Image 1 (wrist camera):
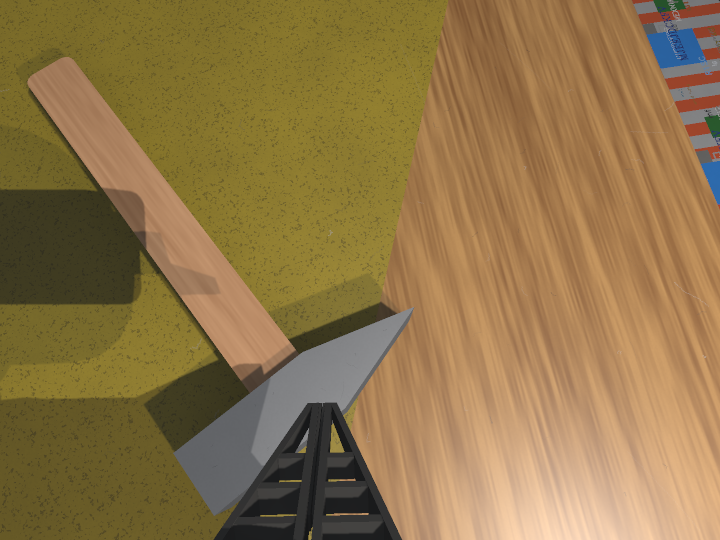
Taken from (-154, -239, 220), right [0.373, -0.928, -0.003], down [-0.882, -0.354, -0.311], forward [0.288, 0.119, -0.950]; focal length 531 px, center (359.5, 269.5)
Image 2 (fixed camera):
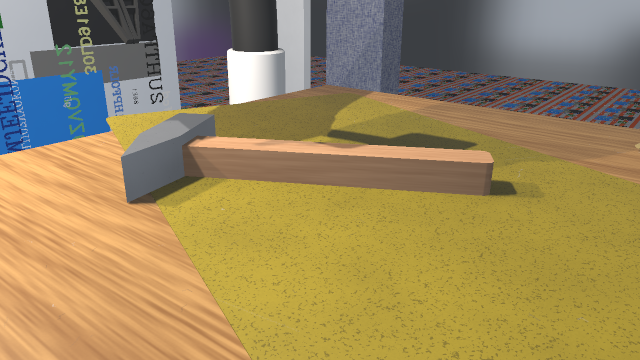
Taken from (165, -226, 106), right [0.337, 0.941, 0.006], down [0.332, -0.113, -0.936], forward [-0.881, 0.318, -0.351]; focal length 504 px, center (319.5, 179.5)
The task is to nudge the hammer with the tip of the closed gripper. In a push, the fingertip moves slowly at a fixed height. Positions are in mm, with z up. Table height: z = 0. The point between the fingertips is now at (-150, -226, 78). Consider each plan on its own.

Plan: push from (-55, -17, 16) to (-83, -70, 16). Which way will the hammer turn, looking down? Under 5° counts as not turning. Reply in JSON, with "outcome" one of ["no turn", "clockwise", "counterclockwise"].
{"outcome": "no turn"}

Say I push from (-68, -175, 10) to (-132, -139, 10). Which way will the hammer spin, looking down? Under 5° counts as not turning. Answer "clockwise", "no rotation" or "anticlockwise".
anticlockwise

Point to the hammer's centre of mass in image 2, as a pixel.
(189, 149)

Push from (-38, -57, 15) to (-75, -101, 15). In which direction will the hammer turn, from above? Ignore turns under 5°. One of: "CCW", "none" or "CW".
none
